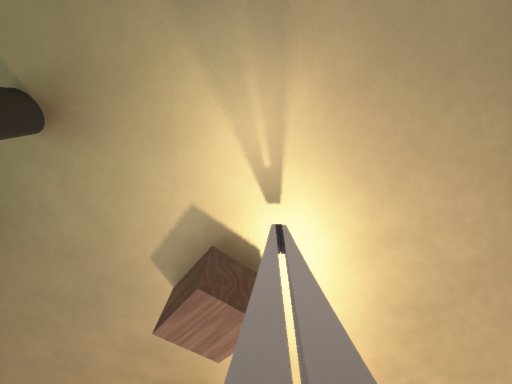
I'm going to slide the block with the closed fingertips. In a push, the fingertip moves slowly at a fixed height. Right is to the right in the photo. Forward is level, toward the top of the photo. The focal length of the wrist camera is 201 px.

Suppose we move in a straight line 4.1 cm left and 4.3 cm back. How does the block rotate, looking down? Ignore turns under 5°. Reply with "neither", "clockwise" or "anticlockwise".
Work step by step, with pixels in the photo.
The push goes from (278, 227) to (214, 277).
In the photo, it goes mostly left.
The center of mass is at (215, 304). Projected to the push's height, it's at (217, 297).
The push's line passes above the center of mass.
Pushing left, above the center of mass, turns it counterclockwise.
Answer: anticlockwise
